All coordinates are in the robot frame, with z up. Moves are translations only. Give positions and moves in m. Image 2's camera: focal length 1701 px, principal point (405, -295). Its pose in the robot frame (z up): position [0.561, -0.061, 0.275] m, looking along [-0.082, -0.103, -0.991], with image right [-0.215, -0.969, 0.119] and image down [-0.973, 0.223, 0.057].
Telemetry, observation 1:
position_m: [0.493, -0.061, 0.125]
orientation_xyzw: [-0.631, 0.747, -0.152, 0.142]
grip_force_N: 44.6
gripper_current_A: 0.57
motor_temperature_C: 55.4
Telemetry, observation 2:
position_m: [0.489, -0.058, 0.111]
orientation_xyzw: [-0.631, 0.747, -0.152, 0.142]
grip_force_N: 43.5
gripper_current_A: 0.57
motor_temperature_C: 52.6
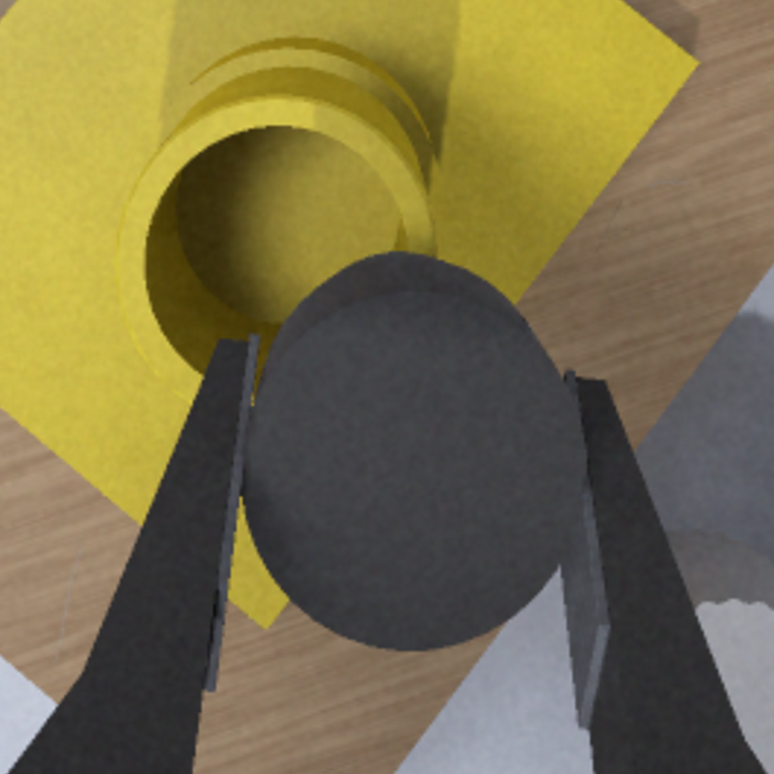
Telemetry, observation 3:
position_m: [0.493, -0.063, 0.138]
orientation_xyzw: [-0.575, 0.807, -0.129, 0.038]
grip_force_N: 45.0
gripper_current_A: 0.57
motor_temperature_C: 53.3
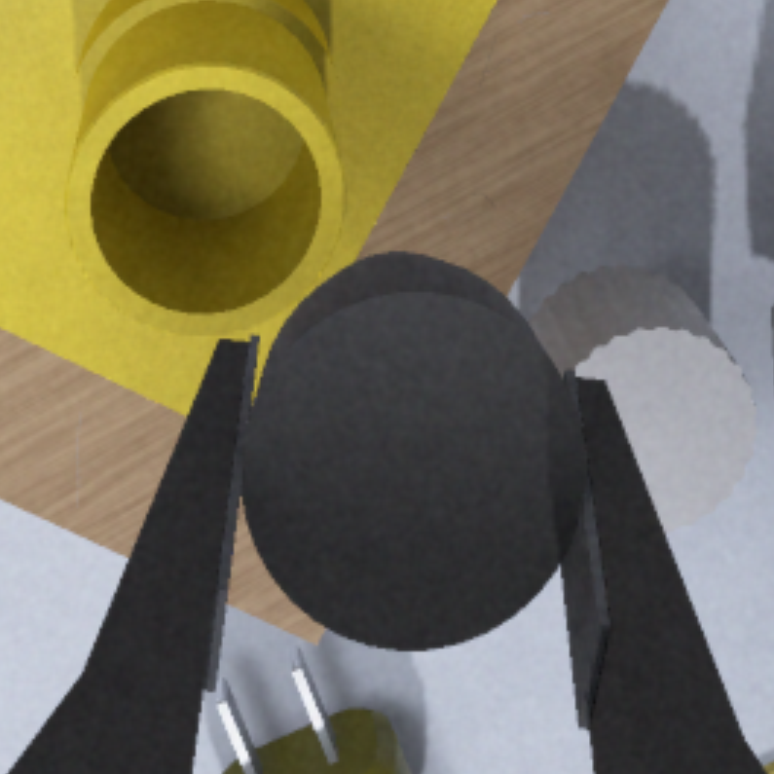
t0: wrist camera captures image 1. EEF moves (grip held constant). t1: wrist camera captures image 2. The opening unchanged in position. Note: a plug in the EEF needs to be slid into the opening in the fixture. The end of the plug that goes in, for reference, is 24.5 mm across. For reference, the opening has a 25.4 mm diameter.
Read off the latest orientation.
[-0.575, 0.807, -0.129, 0.038]
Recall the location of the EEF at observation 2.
[0.489, -0.058, 0.111]
